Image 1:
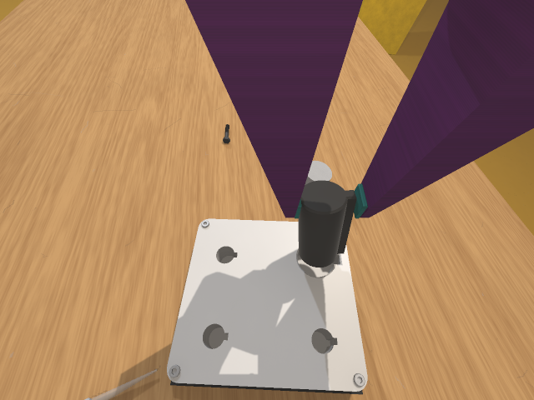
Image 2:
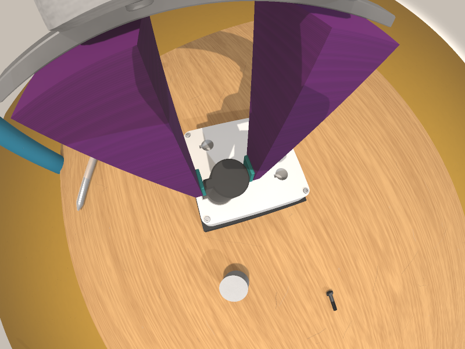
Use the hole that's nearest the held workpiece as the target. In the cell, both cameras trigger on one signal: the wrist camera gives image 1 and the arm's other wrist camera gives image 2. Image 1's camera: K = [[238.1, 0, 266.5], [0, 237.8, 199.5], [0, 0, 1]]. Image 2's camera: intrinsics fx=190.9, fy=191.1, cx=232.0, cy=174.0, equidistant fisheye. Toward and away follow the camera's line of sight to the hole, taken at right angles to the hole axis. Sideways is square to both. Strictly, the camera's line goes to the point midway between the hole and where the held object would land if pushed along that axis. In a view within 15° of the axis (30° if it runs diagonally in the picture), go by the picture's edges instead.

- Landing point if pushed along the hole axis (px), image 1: (314, 256)
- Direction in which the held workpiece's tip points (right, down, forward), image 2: [-0.19, 0.20, 0.96]
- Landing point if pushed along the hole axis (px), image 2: (220, 191)
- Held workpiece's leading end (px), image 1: (317, 251)
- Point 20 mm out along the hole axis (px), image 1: (320, 247)
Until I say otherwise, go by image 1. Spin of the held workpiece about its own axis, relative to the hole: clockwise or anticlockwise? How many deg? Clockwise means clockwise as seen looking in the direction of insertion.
2 degrees anticlockwise
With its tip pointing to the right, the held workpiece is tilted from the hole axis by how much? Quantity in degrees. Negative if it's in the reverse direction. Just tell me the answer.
10
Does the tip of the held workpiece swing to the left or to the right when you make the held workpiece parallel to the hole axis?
Left
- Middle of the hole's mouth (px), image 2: (219, 190)
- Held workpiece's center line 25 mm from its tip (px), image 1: (319, 230)
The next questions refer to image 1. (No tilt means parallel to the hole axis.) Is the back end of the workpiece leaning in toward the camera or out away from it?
away
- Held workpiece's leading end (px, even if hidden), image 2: (220, 188)
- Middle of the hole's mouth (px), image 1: (315, 258)
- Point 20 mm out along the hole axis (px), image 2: (218, 185)
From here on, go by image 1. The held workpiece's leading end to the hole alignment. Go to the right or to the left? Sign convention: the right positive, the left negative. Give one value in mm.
1.0
